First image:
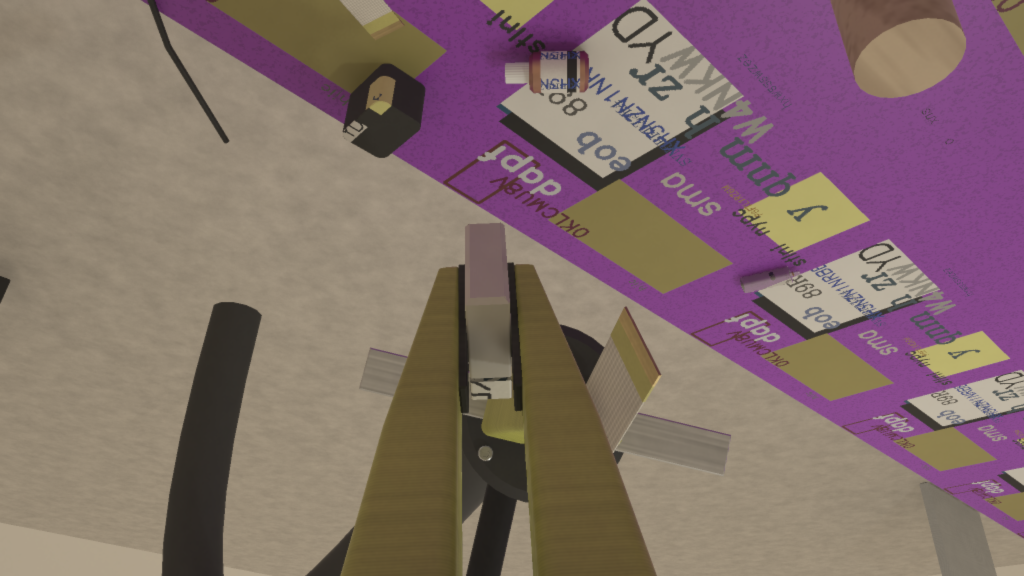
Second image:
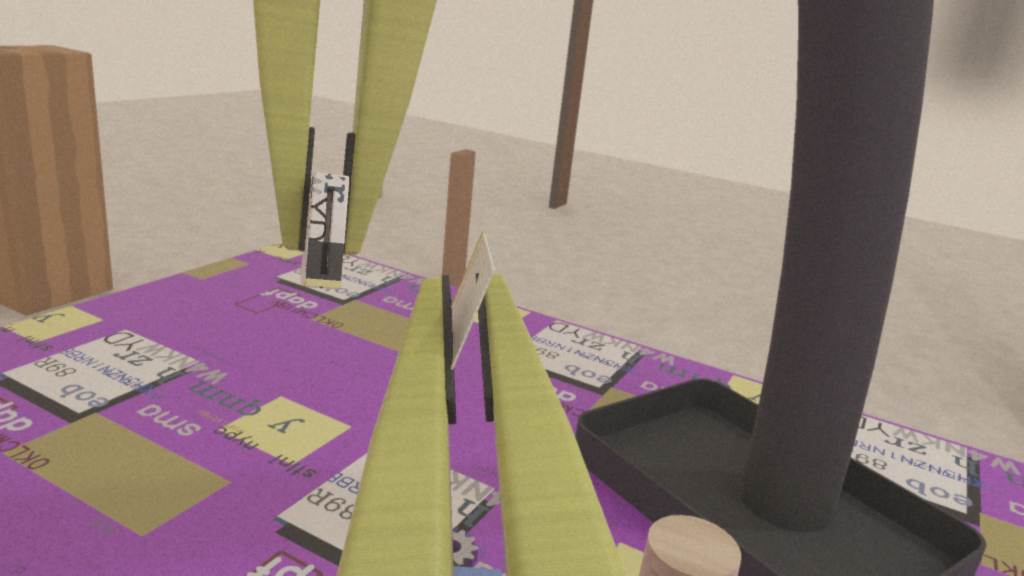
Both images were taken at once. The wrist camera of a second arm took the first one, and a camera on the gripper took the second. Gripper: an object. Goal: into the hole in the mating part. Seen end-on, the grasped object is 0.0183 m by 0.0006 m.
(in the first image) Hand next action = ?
Tilt the object's back end 14° right and 10° towards the camera, pivoting on its tip. Twist it 16° counterclockwise, as seen from its back end. Move the object 31.2 mm left and 9.5 mm towards the camera. Then guide it straight in.
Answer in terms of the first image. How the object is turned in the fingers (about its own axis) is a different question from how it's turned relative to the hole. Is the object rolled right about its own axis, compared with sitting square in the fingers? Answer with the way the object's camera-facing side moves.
yes
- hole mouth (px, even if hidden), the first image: (490, 355)
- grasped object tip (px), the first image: (642, 339)
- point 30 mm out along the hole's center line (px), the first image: (494, 454)
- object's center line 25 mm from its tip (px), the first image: (606, 404)
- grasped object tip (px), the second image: (468, 267)
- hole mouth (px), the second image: (327, 231)
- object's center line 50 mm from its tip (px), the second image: (472, 318)
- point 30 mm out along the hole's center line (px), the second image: (340, 223)
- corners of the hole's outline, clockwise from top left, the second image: (327, 187), (333, 188), (327, 274), (320, 273)
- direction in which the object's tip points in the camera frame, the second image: [-0.07, -0.20, 0.98]
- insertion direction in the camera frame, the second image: [-0.31, -0.02, 0.95]
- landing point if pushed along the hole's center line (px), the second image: (465, 267)
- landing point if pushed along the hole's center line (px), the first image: (643, 331)
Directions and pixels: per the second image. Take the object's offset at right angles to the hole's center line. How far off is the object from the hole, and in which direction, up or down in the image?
8.0 mm down
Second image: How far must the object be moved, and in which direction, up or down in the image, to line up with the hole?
8.0 mm up
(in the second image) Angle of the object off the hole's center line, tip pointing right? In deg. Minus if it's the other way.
+14
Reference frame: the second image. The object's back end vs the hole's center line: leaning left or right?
left
